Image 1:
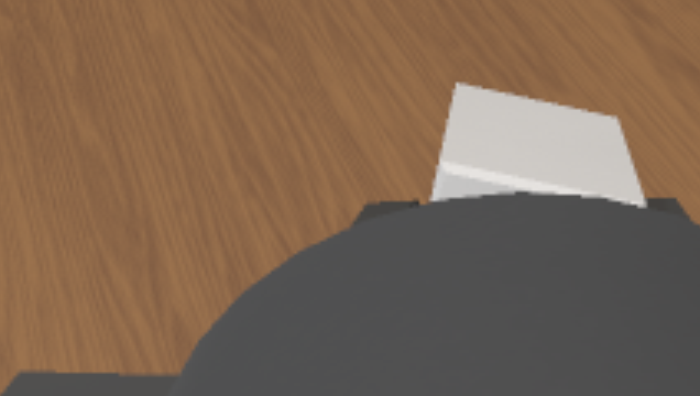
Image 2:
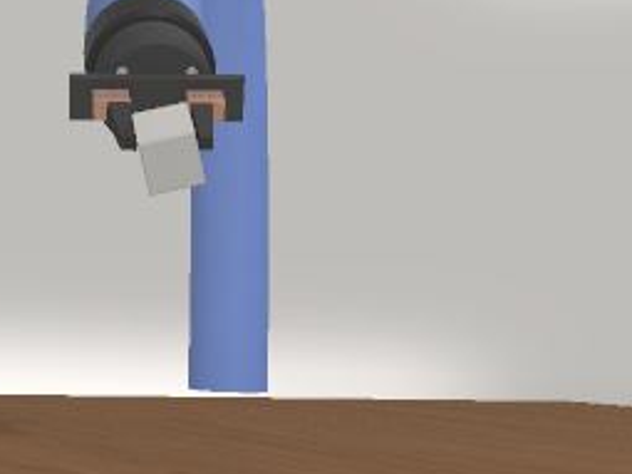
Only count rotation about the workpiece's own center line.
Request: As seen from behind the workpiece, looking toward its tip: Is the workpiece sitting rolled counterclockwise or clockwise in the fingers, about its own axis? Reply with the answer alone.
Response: clockwise
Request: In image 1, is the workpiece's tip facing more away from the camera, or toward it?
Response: away
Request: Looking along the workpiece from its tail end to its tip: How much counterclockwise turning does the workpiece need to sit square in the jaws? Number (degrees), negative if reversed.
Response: 13.7
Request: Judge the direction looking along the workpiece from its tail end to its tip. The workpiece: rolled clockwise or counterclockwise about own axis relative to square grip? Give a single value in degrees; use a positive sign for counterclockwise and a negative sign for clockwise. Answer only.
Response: -13.7
